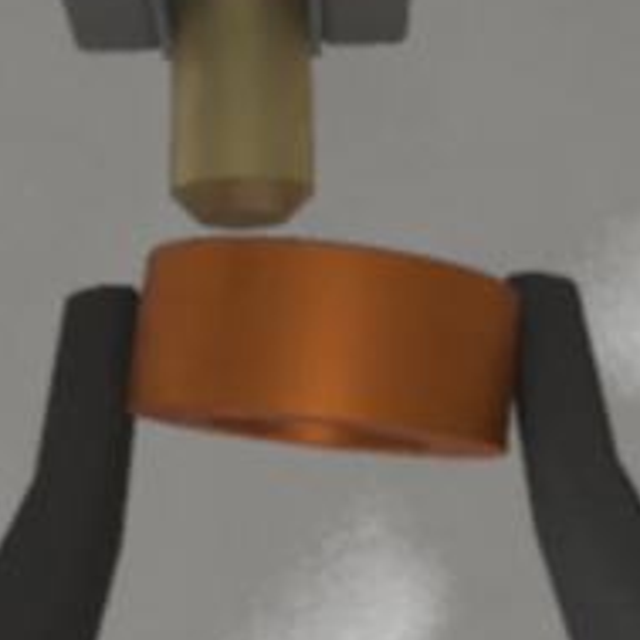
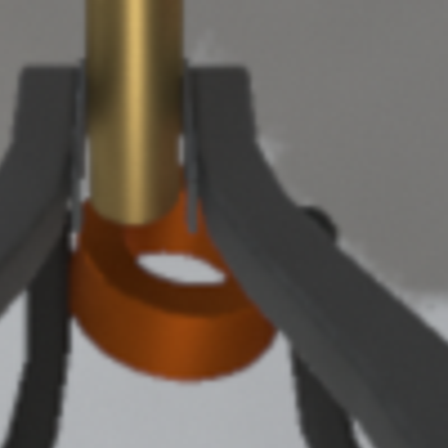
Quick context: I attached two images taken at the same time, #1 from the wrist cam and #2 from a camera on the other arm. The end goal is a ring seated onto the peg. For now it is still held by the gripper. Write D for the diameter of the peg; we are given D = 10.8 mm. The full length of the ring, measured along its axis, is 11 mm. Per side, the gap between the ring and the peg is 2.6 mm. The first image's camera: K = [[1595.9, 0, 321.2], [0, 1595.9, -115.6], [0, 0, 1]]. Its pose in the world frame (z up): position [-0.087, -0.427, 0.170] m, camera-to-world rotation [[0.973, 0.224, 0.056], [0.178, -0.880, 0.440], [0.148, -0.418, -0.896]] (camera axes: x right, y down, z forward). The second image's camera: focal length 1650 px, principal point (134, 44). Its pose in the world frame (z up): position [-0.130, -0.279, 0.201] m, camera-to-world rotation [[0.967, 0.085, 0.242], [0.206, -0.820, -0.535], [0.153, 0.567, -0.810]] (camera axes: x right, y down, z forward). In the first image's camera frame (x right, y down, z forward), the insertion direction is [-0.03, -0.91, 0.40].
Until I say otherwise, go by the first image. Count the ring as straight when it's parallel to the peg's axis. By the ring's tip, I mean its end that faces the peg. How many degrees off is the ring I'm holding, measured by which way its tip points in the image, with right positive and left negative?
8°
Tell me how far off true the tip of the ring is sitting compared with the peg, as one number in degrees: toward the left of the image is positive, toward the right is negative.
-8°
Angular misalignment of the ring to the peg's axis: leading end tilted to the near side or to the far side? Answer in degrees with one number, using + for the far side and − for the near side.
-1
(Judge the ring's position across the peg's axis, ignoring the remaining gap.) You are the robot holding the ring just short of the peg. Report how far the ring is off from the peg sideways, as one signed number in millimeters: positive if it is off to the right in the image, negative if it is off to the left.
+6.4 mm
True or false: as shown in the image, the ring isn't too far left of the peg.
True
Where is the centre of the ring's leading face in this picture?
(332, 275)
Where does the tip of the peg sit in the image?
(242, 220)
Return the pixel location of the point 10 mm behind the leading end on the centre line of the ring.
(316, 420)
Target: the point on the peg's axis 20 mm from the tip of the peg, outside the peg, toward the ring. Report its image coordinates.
(245, 513)
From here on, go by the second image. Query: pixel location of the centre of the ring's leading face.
(188, 235)
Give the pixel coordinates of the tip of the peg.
(134, 205)
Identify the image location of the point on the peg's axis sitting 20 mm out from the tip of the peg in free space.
(134, 325)
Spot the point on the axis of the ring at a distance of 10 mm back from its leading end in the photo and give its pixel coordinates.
(175, 294)
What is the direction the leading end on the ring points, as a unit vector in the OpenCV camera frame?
[0.14, -0.80, -0.59]
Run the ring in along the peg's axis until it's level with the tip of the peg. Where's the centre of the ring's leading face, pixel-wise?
(188, 208)
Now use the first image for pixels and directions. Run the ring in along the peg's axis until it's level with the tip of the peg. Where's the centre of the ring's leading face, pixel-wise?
(330, 216)
